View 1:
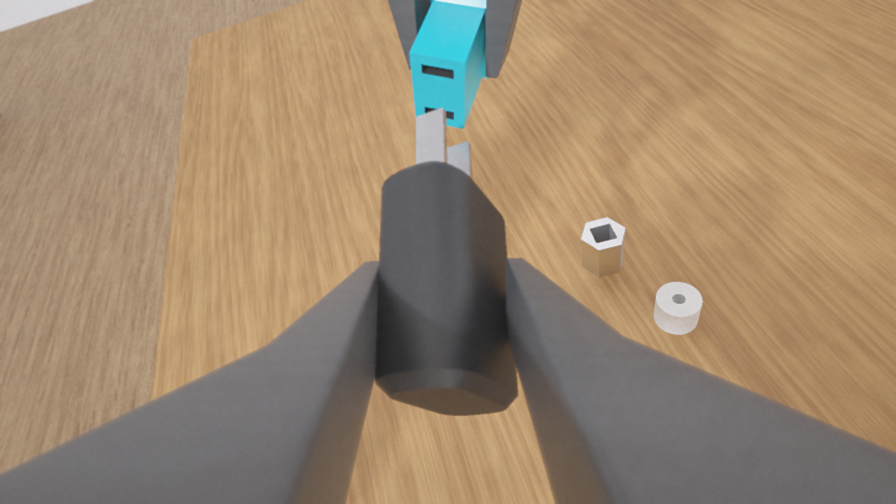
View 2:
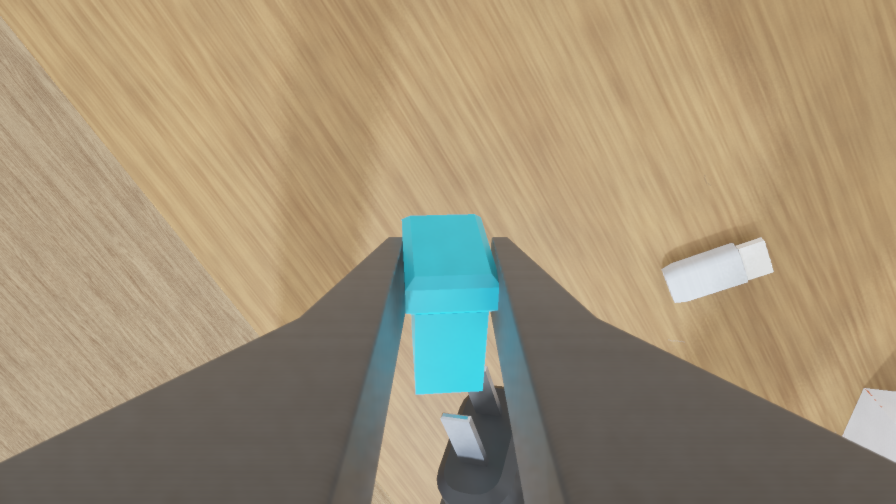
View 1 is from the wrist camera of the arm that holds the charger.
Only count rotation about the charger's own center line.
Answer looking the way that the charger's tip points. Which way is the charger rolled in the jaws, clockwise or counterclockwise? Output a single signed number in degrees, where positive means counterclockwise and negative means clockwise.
26

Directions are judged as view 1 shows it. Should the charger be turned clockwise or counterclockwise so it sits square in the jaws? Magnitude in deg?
Clockwise, 26°

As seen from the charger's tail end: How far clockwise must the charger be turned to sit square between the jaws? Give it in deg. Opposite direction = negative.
26

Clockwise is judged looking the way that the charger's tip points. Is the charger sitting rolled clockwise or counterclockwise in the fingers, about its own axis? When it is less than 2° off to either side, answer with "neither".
Counterclockwise
